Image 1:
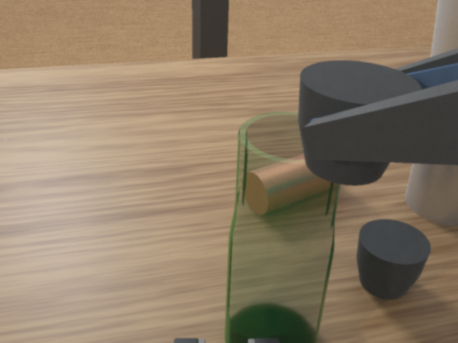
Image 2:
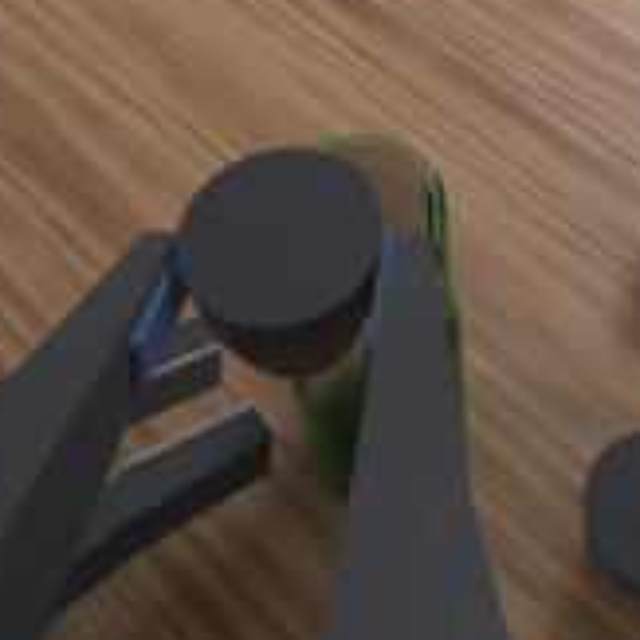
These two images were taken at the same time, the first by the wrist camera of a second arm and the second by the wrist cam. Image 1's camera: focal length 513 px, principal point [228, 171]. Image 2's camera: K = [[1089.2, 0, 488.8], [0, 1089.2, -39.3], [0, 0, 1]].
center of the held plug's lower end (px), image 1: [343, 164]
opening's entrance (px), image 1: [292, 135]
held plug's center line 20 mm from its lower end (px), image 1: [356, 97]
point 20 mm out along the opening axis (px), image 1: [299, 73]
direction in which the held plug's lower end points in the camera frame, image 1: [-0.04, 0.85, 0.52]
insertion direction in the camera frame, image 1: [-0.03, 0.84, 0.53]
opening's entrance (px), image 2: [351, 210]
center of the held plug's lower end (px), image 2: [298, 314]
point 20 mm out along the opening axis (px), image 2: [340, 141]
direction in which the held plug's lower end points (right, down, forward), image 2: [-0.01, 0.72, 0.69]
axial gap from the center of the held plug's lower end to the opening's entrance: 0.3 mm
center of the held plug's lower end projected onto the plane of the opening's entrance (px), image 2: [299, 315]
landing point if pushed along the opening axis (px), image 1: [343, 165]

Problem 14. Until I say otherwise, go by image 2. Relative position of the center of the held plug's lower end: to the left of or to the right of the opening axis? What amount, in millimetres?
left, 12.0 mm

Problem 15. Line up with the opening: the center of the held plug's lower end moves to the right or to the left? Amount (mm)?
right, 12.0 mm

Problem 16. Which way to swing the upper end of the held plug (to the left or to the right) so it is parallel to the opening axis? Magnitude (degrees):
left, 1 degree

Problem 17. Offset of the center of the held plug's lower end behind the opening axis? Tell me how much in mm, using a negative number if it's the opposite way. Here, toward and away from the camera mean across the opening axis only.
-17.2

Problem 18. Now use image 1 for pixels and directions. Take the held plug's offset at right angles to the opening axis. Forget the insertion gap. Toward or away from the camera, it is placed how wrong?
Too much toward the camera
